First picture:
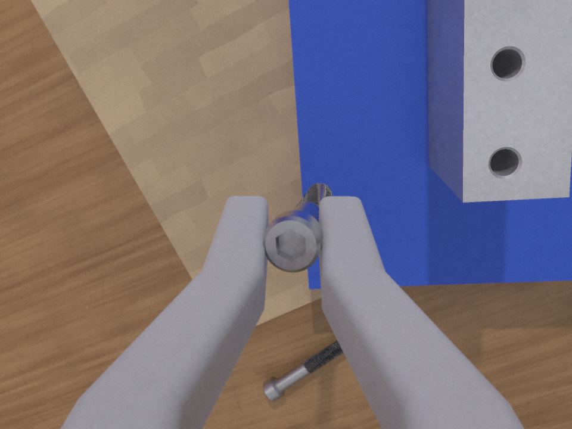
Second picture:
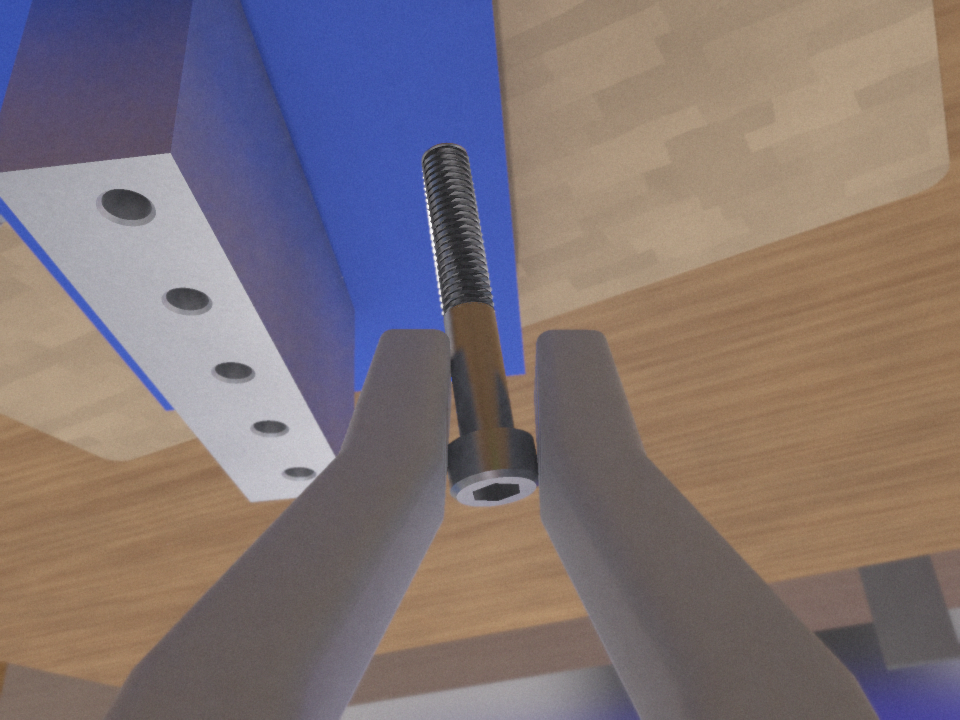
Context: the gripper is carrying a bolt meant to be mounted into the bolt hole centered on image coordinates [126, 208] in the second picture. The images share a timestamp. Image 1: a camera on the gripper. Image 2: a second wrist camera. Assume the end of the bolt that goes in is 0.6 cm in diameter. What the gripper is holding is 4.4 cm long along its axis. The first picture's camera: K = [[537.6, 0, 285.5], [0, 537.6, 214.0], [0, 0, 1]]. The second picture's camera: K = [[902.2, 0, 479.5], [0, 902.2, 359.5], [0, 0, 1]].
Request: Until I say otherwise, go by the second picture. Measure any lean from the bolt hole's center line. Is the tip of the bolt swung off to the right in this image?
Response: No.

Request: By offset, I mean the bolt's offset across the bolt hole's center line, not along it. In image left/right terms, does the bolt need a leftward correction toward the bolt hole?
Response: Yes

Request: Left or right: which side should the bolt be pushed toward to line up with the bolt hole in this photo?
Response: left

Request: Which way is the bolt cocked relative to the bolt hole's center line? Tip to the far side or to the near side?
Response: near side

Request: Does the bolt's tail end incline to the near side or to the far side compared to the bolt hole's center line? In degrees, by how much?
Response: far side, 1.6°

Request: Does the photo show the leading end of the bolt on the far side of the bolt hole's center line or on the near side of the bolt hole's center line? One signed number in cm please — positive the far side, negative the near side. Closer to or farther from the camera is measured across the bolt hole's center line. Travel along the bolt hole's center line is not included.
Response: -1.76

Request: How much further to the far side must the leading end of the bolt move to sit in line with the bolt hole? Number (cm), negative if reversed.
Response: 1.76

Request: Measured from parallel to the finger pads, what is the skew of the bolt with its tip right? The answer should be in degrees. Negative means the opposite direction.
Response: -8.6

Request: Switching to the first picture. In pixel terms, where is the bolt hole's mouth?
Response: (505, 163)

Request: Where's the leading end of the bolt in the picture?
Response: (319, 195)

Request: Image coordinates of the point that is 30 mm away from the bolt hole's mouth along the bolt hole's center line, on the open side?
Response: (556, 192)

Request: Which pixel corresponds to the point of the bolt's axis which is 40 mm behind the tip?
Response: (294, 239)

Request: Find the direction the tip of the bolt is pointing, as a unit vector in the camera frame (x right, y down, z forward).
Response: [0.16, -0.22, 0.96]

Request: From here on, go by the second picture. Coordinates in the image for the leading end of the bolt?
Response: (444, 157)

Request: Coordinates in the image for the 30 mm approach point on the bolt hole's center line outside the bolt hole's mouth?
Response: (90, 411)

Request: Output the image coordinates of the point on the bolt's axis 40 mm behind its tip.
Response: (491, 457)

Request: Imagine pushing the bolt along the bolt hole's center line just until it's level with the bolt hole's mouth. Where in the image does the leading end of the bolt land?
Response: (443, 146)

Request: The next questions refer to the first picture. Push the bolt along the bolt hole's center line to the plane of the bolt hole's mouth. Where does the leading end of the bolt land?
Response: (320, 193)

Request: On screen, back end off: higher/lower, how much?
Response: Higher, 2.6°
